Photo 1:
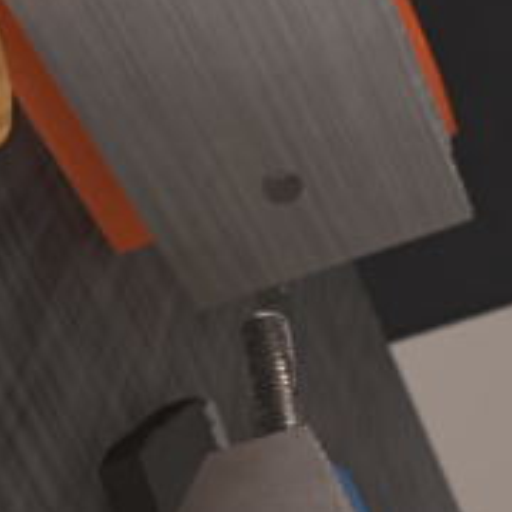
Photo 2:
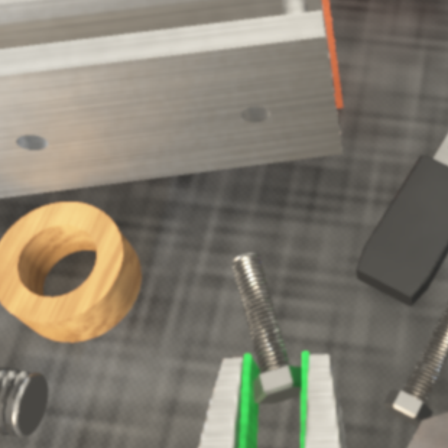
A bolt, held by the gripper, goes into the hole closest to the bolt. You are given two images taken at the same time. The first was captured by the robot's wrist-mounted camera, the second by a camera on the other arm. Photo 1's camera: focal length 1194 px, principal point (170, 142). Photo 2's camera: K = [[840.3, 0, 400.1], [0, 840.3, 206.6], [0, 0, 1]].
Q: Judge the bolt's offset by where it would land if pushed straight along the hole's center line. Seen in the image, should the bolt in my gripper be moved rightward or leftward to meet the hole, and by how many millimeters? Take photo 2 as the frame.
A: Rightward, 4.2 mm
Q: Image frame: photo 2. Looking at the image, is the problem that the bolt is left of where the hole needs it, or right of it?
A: It's left of it.
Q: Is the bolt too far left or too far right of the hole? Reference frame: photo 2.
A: left
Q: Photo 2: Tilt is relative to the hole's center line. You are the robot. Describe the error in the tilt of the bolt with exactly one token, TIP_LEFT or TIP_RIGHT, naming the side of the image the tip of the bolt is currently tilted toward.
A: TIP_LEFT
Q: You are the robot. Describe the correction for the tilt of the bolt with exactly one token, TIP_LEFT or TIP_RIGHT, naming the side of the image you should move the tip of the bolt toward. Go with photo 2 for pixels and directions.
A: TIP_RIGHT
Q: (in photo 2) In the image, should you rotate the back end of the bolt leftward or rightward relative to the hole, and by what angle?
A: Leftward, 10°
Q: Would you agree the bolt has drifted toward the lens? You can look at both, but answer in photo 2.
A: No
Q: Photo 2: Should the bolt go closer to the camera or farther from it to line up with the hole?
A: Closer
